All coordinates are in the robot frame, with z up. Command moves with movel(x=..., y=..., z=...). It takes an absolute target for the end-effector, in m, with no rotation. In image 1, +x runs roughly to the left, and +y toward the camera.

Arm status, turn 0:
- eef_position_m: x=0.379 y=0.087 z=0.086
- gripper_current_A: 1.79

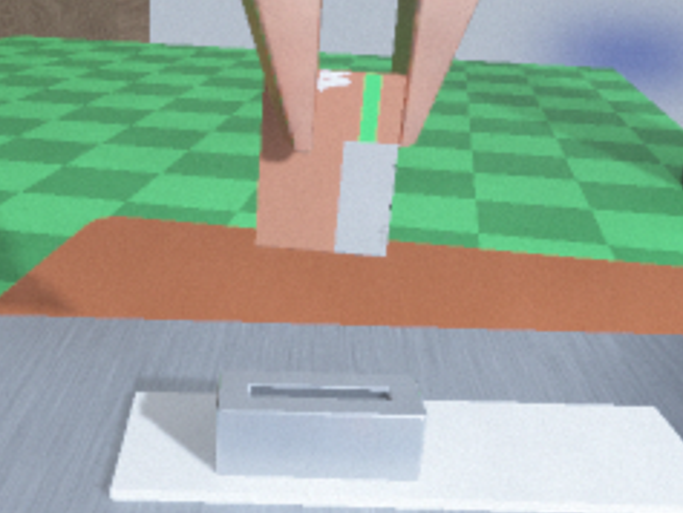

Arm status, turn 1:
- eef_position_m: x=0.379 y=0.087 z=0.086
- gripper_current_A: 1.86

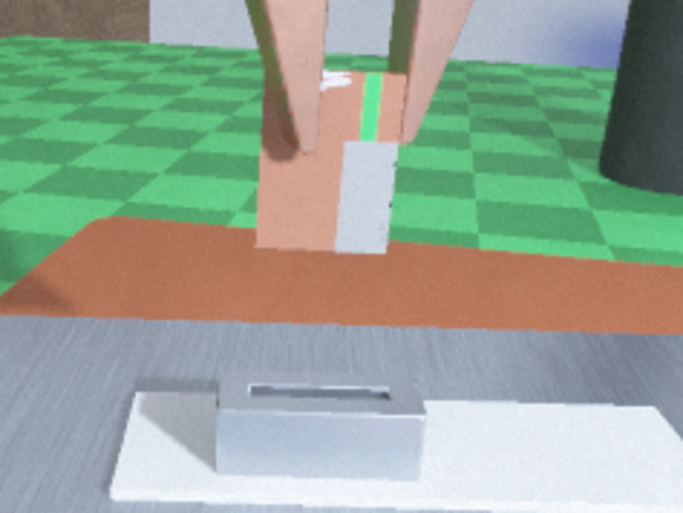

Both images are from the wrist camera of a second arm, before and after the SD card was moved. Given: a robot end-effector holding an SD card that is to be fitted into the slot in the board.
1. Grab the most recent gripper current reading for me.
1.86 A
